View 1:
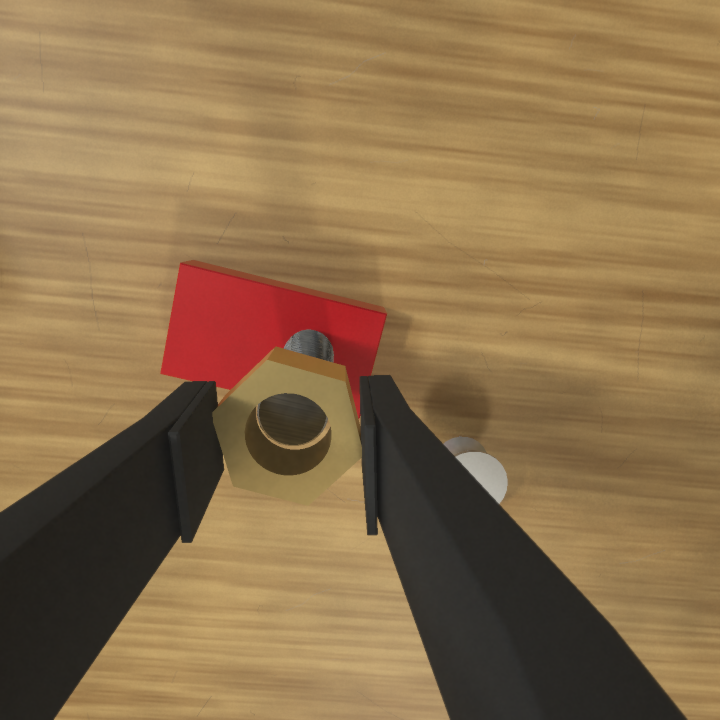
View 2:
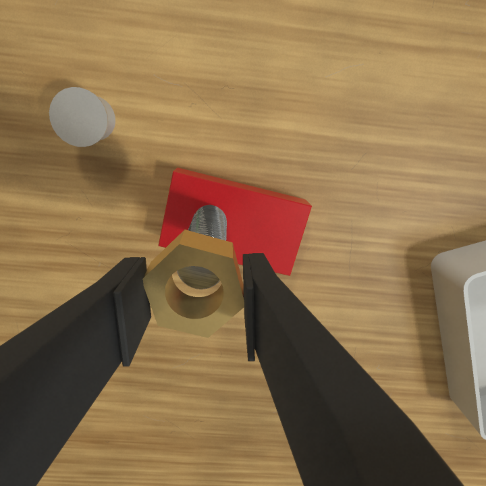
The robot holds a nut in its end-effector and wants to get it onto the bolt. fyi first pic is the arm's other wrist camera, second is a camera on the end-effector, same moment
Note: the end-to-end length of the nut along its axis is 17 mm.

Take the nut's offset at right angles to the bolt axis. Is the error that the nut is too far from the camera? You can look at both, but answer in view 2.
Yes
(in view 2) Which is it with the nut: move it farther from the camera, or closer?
Move it closer to the camera, 1.3 mm.
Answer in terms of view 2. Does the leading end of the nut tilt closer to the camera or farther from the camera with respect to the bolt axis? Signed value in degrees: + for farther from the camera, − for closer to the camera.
-1
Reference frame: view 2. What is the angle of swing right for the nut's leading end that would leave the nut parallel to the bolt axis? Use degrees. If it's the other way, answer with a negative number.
0
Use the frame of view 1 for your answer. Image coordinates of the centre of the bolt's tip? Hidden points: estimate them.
(292, 413)
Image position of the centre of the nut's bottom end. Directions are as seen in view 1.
(294, 413)
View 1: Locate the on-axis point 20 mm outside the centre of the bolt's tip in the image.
(285, 440)
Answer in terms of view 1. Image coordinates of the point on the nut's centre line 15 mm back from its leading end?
(289, 432)
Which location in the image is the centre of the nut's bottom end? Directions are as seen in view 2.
(198, 273)
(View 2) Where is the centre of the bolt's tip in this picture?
(200, 267)
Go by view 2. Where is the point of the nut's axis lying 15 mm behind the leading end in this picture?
(194, 290)
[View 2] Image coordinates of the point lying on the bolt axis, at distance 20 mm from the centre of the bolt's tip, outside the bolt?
(196, 288)
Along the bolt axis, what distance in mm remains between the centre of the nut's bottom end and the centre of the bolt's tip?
3.2 mm
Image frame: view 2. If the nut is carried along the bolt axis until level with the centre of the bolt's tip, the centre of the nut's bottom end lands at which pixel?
(198, 270)
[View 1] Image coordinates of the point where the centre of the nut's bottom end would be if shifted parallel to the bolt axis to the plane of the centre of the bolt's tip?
(295, 409)
